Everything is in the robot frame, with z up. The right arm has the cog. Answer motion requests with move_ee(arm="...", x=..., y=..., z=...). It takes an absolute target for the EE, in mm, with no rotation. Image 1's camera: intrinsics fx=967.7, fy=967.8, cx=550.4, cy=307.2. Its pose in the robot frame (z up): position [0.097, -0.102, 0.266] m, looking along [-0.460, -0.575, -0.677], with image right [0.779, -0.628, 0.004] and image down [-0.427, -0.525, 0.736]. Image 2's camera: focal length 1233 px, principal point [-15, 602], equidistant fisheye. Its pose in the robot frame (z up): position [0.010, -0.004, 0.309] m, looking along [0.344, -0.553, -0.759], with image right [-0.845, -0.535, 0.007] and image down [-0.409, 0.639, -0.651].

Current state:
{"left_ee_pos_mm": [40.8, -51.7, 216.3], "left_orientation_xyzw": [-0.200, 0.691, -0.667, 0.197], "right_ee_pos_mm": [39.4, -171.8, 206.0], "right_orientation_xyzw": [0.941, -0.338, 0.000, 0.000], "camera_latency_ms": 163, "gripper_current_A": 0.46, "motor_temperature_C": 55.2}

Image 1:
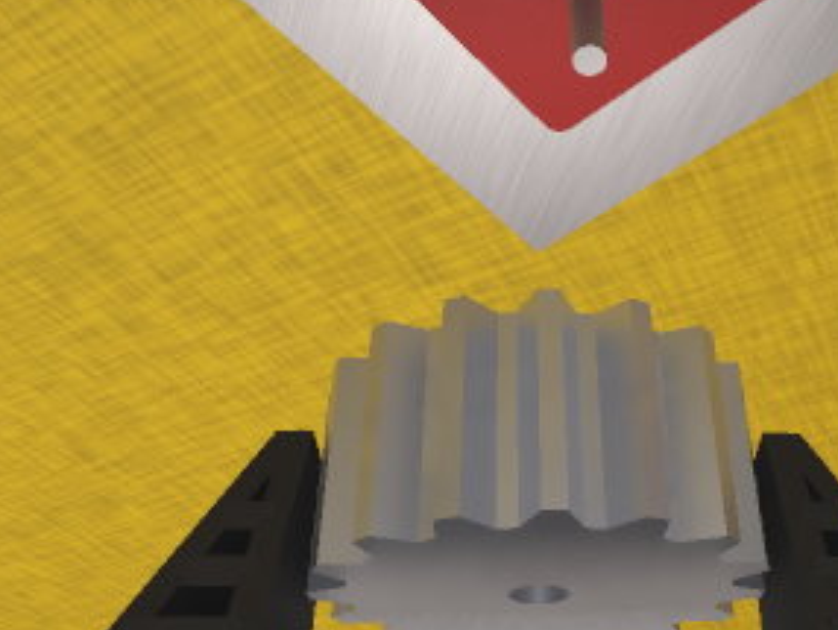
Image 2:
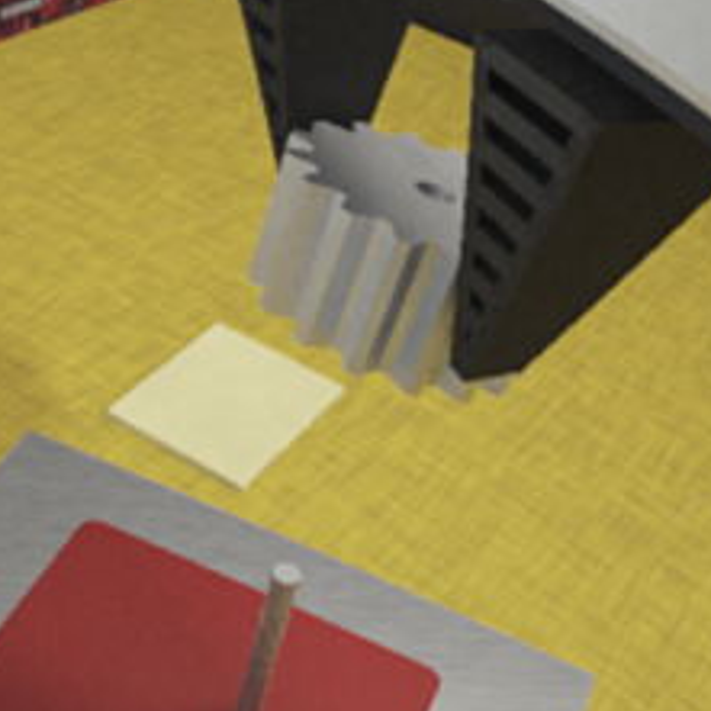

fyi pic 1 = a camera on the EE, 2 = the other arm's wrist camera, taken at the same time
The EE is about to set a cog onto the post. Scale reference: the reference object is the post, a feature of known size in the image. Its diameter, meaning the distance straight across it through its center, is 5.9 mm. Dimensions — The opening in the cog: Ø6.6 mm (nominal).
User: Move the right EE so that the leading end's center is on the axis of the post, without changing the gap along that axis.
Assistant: move_ee(arm="right", x=45.9, y=-177.4, z=206.0)
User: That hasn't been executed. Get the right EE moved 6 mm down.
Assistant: move_ee(arm="right", x=39.4, y=-171.8, z=200.0)
